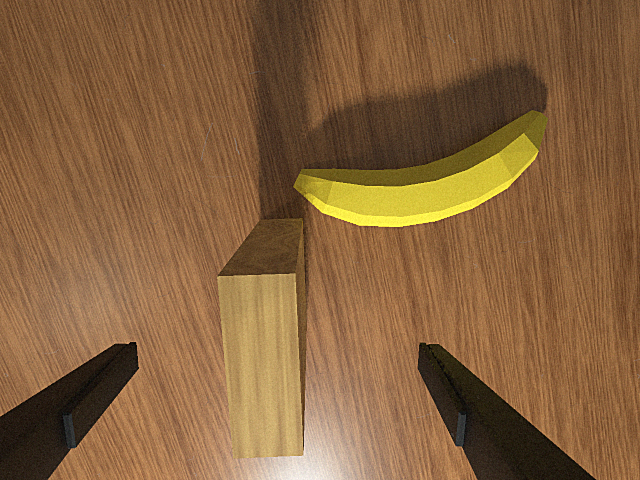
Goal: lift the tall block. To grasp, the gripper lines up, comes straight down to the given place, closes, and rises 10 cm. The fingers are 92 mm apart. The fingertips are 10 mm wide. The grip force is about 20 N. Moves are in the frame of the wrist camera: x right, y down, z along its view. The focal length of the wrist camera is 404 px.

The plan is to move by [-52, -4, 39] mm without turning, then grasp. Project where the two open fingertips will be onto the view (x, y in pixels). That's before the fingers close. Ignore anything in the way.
[56, 319] and [274, 319]

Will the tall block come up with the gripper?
No

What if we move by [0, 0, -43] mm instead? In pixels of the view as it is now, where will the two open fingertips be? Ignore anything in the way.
[49, 410] and [464, 410]

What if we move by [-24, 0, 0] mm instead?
[65, 355] and [346, 355]

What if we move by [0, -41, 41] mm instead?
[181, 233] and [395, 234]

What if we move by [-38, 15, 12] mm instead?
[48, 386] and [306, 386]

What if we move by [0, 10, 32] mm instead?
[173, 357] and [399, 357]

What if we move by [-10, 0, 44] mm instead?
[160, 326] and [370, 326]

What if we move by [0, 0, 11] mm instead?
[152, 346] and [410, 346]
